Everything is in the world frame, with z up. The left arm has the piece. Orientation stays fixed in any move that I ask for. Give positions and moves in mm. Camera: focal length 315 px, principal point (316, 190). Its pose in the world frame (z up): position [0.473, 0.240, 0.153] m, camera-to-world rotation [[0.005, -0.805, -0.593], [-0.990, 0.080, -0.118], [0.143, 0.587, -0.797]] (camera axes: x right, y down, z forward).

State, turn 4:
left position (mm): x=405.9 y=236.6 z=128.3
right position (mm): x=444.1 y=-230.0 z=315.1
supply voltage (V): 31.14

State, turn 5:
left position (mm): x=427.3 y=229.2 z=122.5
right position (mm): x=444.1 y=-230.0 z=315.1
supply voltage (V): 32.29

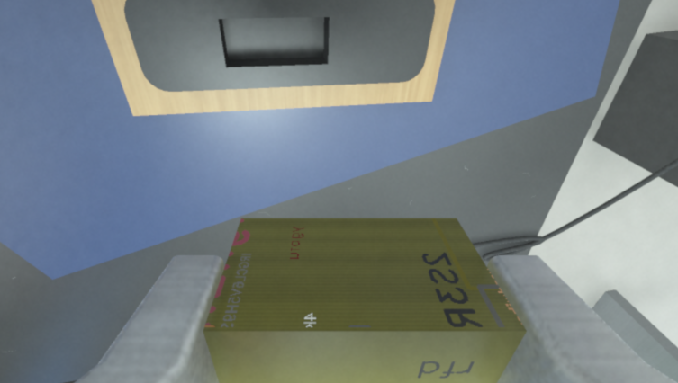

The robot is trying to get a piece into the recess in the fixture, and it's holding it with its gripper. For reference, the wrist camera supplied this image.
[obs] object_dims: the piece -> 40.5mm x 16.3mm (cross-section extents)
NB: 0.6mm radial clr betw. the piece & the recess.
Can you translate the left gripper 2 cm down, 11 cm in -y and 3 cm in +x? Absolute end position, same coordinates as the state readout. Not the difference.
x=457.3 y=119.2 z=102.5
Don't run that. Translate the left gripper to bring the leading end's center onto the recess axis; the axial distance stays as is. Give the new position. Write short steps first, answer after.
Now at x=427.3 y=229.2 z=122.5
Move by x=20.7 y=8.9 z=0.0
x: 427.3 + 20.7 = 448.0
y: 229.2 + 8.9 = 238.1
z: 122.5 + 0.0 = 122.5
So: x=448.0 y=238.1 z=122.5
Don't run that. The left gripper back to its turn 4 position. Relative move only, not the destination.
x=-21.4 y=7.4 z=5.8
